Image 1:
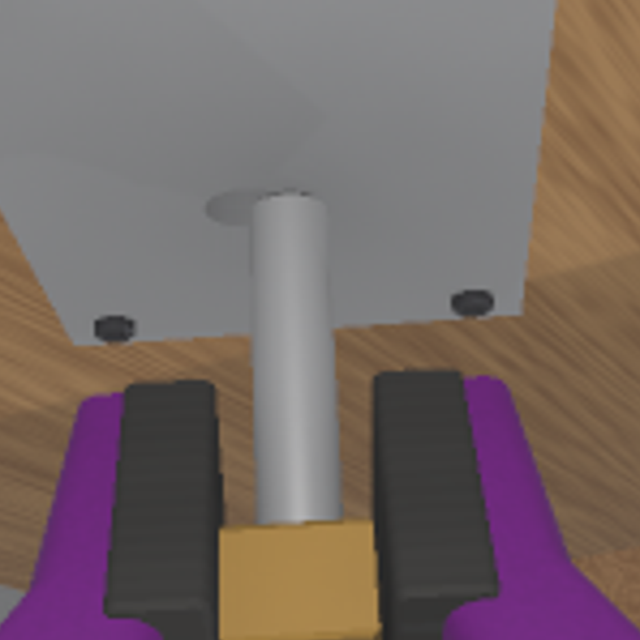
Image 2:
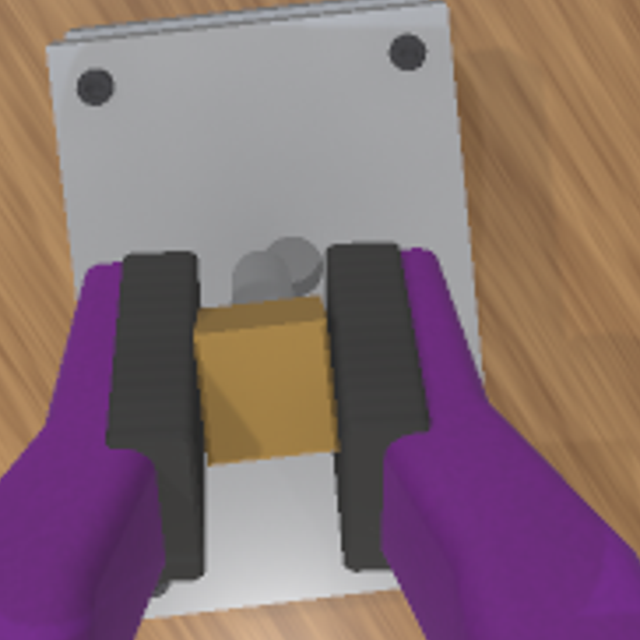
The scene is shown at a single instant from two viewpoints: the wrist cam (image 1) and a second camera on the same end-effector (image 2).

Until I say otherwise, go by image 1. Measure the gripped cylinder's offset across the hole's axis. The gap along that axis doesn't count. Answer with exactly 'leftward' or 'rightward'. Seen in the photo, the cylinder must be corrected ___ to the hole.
leftward

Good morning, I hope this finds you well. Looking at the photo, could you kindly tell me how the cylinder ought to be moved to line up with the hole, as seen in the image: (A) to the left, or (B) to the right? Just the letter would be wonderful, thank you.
A

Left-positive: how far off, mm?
-3.8 mm

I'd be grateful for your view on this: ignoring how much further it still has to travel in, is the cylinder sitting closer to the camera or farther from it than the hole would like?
closer

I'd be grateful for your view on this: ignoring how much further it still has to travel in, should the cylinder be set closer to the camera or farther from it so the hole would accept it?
farther
